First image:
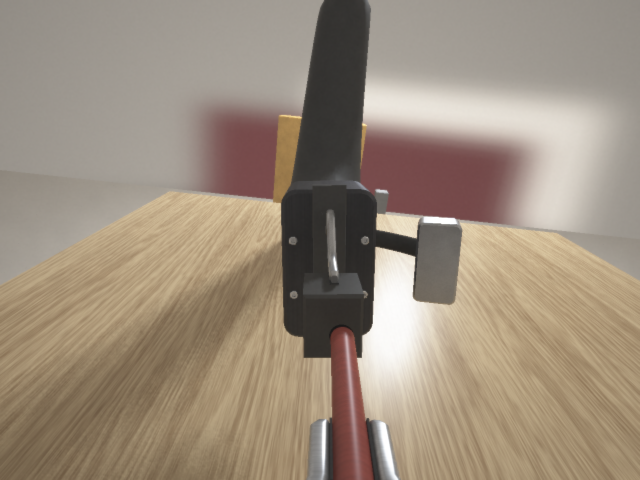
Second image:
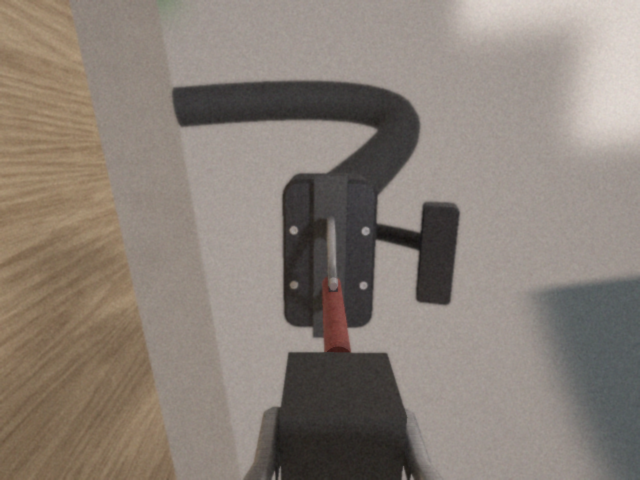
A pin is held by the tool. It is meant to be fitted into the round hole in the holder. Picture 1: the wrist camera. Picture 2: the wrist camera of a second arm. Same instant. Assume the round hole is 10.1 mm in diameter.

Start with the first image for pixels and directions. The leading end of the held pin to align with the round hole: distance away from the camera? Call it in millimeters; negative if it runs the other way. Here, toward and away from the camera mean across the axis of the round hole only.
4.3

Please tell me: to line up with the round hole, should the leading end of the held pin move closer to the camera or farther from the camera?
Farther

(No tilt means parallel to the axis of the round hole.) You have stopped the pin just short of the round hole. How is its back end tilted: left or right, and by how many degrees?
Left, 2°

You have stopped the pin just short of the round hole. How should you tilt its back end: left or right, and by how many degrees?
Right, 2°
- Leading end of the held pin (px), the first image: (342, 337)
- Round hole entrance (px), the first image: (341, 335)
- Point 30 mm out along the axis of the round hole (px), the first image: (347, 378)
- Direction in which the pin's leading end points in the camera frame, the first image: [0.02, -0.24, 0.97]
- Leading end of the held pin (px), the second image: (338, 359)
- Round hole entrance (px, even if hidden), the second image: (325, 376)
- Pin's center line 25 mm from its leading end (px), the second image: (335, 324)
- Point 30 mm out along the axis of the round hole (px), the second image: (324, 327)
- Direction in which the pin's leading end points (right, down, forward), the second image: [0.00, 0.24, -0.97]
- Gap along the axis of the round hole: 9.8 mm
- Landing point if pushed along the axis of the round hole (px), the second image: (339, 377)
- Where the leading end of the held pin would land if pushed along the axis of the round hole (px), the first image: (340, 326)
